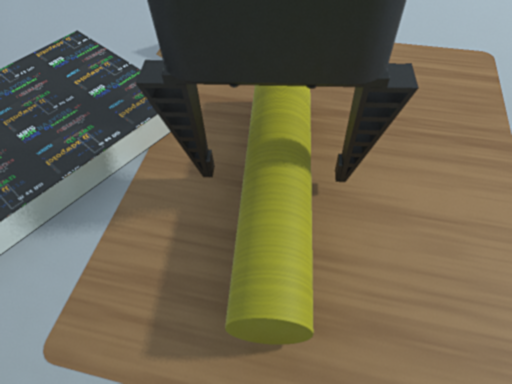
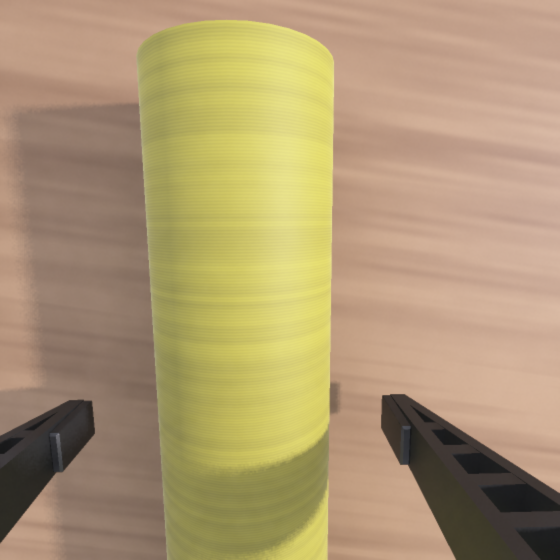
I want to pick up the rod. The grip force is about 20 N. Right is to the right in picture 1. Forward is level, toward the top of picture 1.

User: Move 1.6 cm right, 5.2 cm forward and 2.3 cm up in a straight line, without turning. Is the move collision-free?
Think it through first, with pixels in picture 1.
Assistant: Path of the gripper's tip: (273, 174) to (296, 91)
Height above the table: 1.2 cm to 3.5 cm
Nothing is in the way.
Answer: Yes
